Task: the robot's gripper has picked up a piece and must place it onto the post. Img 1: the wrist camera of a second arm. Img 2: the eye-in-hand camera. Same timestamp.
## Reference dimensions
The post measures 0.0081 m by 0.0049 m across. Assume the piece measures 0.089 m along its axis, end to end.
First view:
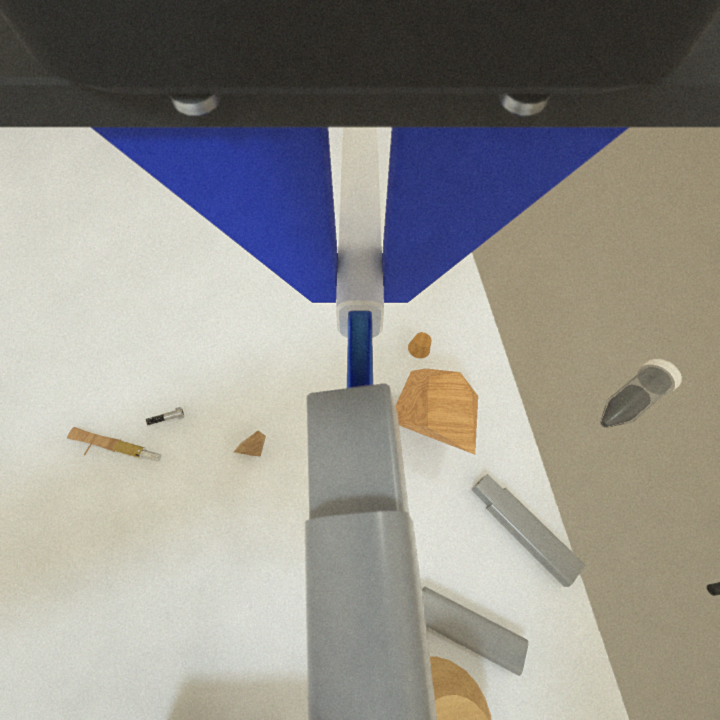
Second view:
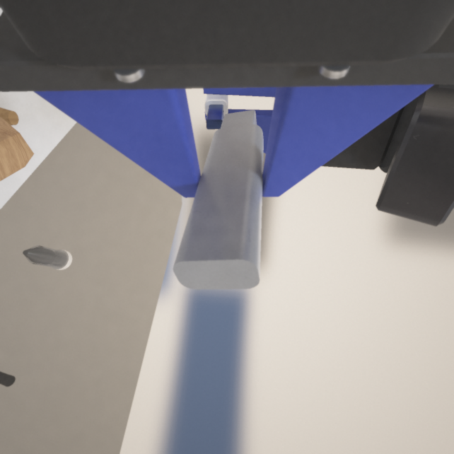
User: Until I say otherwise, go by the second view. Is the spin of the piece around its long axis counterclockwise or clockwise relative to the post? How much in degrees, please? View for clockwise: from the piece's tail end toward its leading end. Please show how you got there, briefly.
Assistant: Across its leading end, its midline runs from [226, 125] to [256, 121]
Matched to the post, that would run from [225, 123] to [256, 124]
So it's rolled about 10° counterclockwise
=> 10° counterclockwise
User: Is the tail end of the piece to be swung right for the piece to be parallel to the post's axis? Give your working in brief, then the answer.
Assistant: Leading end at [241, 123]
50 mm back along its center line: [231, 185]
If it were straight, that would be at [245, 176]
The difference has a component of 14.1 px left
At about 2.87 px/mm, that's 14.1 / 2.87 = 4.9 mm
Its tail end leans asin(4.9 / 50) = 6° that way, so its leading end points right
=> yes
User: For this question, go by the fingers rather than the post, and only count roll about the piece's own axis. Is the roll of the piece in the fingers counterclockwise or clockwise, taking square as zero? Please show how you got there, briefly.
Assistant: Across its leading end, its midline runs from [226, 125] to [256, 121]
Square in the fingers, that would run from [225, 123] to [256, 124]
So it's rolled about 10° counterclockwise
=> counterclockwise
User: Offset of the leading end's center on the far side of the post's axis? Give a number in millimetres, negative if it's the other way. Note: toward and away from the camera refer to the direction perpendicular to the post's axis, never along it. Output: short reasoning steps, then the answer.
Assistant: The second view: leading end at [241, 123], post at [214, 124]
The first view: leading end at [355, 404], post at [360, 430]
Let g be the gap along the axis, d the offset away from the second view's camera, and s the offset to the right in the second view
s ≈ 13.0 mm
In the second view it looks -2.2 mm out along the axis: 0.34 g + 0.93 d - 0.12 s = -2.2
In the first view it looks -3.8 mm out along the axis: 0.93 g + 0.01 d - 0.38 s = -3.8
Solving: g = 1.2 mm, d = -1.1 mm
=> -1.1
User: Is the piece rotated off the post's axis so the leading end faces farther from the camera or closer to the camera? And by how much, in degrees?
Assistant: 4° closer
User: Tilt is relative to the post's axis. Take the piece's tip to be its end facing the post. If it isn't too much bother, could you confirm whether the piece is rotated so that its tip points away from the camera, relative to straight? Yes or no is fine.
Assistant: No
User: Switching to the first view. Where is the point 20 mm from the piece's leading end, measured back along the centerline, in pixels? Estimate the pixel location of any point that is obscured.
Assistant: [366, 549]
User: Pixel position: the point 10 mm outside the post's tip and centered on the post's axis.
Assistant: [360, 487]
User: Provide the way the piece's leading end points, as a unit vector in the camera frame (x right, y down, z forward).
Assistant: [-0.07, -0.90, 0.43]
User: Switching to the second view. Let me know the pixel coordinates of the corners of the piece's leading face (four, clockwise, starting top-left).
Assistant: [223, 114], [255, 109], [257, 132], [228, 136]
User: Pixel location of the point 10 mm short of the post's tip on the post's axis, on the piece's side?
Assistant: [213, 132]
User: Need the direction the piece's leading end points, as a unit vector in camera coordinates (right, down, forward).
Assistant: [0.11, -0.70, 0.70]
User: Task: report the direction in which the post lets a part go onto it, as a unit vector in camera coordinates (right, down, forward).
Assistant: [0.01, -0.65, 0.76]
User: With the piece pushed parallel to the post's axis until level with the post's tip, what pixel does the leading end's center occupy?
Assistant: [241, 122]
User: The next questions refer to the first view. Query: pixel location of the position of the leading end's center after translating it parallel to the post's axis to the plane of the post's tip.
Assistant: [355, 397]
